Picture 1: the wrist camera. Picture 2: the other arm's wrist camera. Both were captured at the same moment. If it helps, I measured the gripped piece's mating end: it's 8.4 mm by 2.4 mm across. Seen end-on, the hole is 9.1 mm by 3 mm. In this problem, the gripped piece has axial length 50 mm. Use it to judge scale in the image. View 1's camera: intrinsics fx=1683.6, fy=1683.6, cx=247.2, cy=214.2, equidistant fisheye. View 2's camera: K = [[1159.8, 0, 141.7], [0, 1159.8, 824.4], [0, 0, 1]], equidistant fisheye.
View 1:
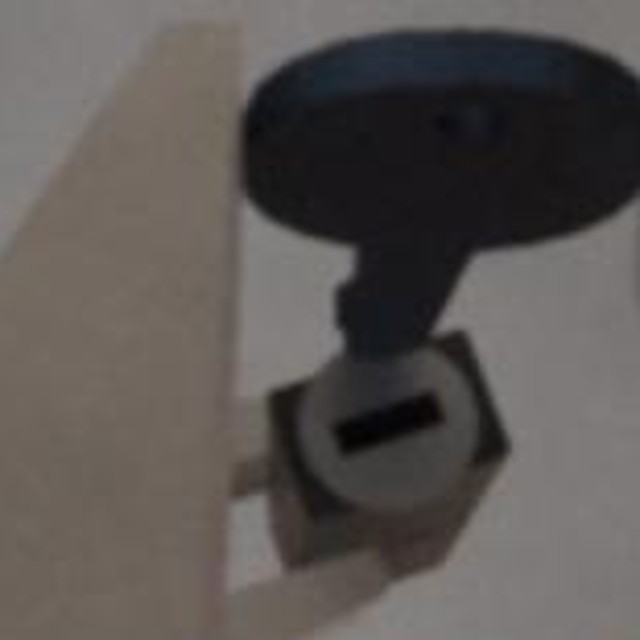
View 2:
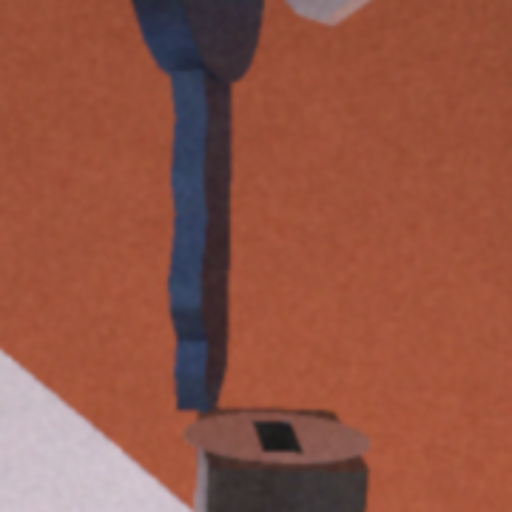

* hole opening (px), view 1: (388, 423)
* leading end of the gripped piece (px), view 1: (365, 346)
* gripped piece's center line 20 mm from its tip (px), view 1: (403, 256)
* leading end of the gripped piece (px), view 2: (197, 408)
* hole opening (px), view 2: (276, 436)
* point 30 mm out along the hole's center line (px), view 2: (290, 43)
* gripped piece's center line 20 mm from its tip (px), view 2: (200, 147)
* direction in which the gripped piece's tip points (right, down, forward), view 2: [0.00, 0.86, 0.50]
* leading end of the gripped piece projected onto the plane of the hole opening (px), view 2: (196, 434)
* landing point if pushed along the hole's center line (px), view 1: (364, 354)
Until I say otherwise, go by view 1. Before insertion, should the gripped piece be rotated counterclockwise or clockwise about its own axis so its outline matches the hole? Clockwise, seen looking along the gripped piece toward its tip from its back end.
counterclockwise
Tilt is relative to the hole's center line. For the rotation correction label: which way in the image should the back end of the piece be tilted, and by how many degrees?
Left, 4°
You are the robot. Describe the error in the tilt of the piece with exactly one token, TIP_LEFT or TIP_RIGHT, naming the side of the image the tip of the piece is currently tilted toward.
TIP_LEFT
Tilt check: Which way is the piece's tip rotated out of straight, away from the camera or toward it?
The tip is rotated 2° toward the camera.
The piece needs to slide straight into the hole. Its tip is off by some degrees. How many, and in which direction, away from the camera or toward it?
2 degrees, toward the camera.
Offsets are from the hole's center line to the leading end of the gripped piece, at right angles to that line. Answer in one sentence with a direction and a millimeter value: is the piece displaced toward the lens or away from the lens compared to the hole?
It is displaced 5.3 mm away from the lens.
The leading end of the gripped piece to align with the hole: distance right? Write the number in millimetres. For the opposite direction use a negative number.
3.1
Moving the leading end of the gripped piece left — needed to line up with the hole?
no
